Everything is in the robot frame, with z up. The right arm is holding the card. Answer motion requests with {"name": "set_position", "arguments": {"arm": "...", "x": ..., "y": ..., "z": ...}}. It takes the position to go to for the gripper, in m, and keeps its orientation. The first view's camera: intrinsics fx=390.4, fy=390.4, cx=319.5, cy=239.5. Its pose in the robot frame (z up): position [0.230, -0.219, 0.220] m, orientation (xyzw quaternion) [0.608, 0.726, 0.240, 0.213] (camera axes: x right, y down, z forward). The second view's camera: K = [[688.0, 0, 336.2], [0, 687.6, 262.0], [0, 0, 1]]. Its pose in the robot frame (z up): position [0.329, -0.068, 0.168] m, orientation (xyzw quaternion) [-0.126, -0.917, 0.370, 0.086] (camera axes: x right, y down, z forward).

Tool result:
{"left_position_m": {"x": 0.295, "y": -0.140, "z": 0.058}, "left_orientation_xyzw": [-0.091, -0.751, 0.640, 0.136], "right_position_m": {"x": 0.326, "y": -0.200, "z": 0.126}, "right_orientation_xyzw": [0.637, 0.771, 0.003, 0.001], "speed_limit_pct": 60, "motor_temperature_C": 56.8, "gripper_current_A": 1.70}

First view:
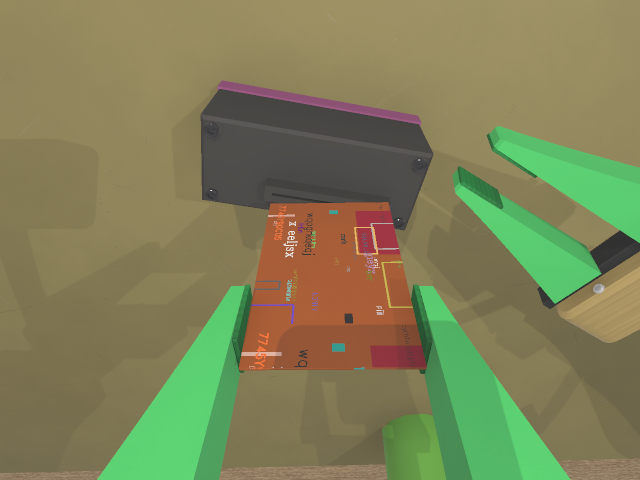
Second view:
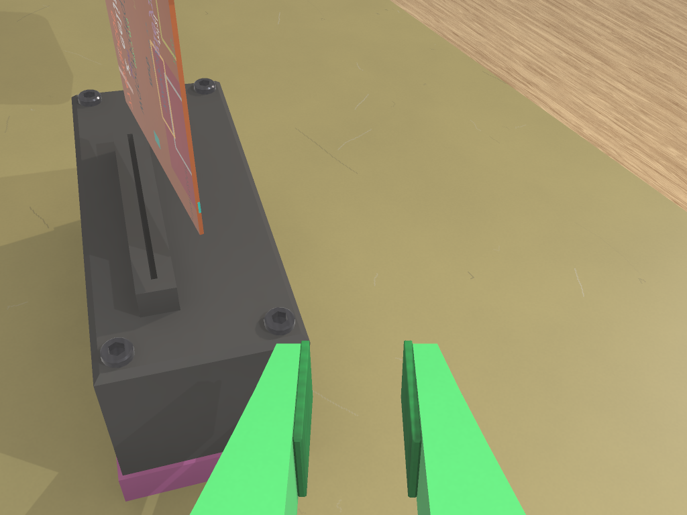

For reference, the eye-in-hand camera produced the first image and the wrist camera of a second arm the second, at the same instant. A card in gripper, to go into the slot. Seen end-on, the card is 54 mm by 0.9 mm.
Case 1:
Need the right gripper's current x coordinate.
0.326 m
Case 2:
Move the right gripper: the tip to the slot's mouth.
{"name": "set_position", "arguments": {"arm": "right", "x": 0.332, "y": -0.200, "z": 0.116}}
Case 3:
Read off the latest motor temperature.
56.8 C
